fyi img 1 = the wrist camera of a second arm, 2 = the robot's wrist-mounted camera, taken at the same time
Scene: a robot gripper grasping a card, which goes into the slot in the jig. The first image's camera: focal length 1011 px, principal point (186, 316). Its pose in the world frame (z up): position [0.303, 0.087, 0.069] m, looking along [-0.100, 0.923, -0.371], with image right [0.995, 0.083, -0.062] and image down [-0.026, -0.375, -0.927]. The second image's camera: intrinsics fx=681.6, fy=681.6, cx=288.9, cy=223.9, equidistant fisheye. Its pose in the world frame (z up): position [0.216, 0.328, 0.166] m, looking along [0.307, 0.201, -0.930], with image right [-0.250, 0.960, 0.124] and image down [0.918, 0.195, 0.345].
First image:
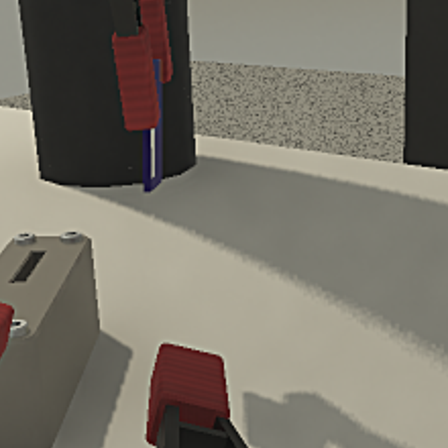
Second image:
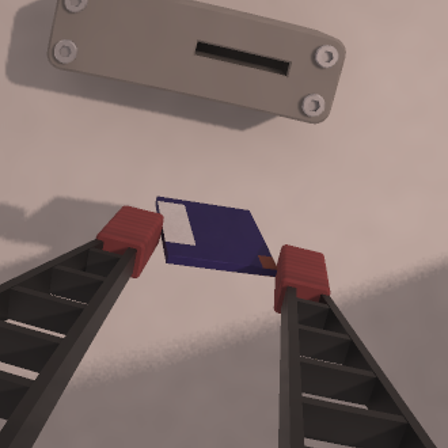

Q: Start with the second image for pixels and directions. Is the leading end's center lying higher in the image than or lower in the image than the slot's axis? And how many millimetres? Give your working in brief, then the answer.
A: Leading end at (202, 206), slot at (242, 58)
Gap along the axis ≈ 21.3 mm
Pushed straight in, it lands at (202, 182)
Its miss has a component of 122.3 px down in the image
Scale that way ≈ 3.57 px/mm
Offset = 122.3 / 3.57 = 34.3 mm
Answer: Lower, 34.3 mm

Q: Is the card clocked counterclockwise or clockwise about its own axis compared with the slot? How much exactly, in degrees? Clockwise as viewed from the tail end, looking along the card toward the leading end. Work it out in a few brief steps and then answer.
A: Across its leading end, its midline runs from (155, 199) to (248, 213)
Matched to the slot, that would run from (155, 199) to (248, 213)
So it's rolled about 0°
Answer: 0 degrees

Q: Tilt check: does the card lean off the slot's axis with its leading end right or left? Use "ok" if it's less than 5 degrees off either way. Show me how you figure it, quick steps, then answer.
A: Leading end at (202, 206)
30 mm back along its center line: (221, 262)
If it were straight, that would be at (203, 252)
The difference has a component of 17.7 px right
At about 4.75 px/mm, that's 17.7 / 4.75 = 3.7 mm
Its tail end leans asin(3.7 / 30) = 7° that way, so its leading end points left
Answer: Left

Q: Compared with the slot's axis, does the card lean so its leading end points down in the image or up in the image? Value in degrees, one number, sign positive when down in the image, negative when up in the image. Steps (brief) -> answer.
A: Leading end at (202, 206)
30 mm back along its center line: (221, 262)
If it were straight, that would be at (203, 252)
The difference has a component of 10.8 px down in the image
At about 4.38 px/mm, that's 10.8 / 4.38 = 2.5 mm
Its tail end leans asin(2.5 / 30) = 5° that way, so its leading end points up in the image
Answer: -5

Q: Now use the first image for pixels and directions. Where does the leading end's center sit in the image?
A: (153, 186)

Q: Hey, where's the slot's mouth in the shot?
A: (28, 265)

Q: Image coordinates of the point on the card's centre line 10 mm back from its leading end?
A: (152, 147)

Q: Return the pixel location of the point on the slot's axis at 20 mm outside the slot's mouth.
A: (19, 194)

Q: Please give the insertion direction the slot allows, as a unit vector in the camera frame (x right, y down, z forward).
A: [0.06, 0.93, 0.37]

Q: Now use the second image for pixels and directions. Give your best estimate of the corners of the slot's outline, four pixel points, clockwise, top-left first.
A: (197, 41), (289, 63), (286, 76), (194, 54)

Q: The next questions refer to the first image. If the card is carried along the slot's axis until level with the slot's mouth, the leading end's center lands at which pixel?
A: (159, 264)
